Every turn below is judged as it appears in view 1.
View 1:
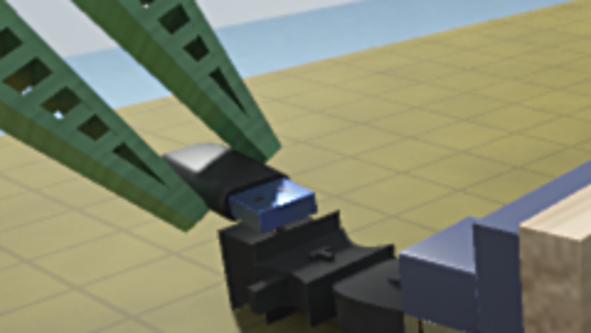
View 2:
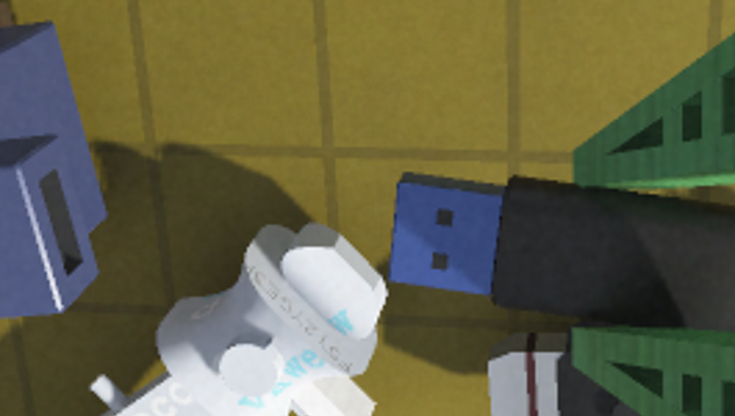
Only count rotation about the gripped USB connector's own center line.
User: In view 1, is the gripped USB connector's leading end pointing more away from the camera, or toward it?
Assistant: Toward
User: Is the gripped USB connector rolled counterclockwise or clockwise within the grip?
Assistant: Clockwise
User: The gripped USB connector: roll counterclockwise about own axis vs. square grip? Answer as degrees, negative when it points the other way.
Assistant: -21
